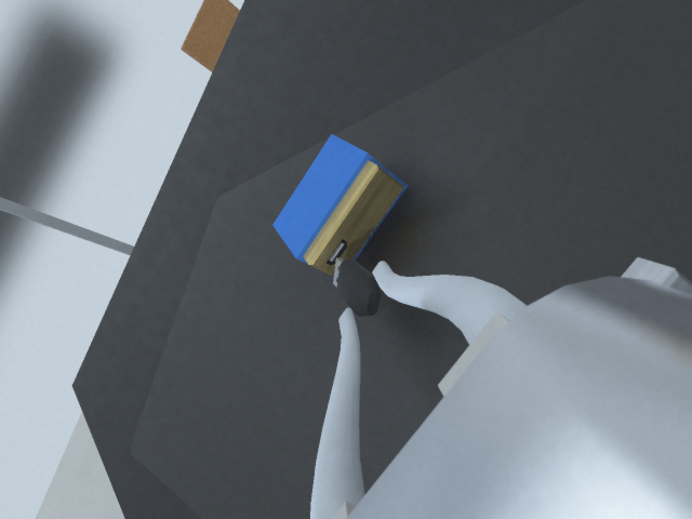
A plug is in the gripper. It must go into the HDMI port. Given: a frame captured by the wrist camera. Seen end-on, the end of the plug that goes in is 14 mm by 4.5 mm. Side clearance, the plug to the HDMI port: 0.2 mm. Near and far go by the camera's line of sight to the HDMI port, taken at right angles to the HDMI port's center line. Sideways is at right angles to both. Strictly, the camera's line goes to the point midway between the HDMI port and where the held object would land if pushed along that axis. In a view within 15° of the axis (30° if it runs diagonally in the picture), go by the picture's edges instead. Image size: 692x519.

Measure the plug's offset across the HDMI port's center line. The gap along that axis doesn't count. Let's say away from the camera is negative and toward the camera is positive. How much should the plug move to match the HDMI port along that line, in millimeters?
+1.9 mm

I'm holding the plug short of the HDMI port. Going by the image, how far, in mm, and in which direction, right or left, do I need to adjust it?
5.5 mm, right

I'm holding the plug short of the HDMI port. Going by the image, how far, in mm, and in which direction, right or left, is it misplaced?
5.5 mm, left

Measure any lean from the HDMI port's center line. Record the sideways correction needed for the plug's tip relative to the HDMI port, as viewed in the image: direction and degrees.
Right, 4°

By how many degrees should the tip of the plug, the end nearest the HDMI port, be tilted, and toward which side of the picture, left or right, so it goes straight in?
4° to the right

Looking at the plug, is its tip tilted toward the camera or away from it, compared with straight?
away

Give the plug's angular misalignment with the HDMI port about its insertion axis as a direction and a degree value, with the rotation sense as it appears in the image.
anticlockwise 28 deg

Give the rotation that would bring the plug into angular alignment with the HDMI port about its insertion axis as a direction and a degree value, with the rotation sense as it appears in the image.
clockwise 28 deg
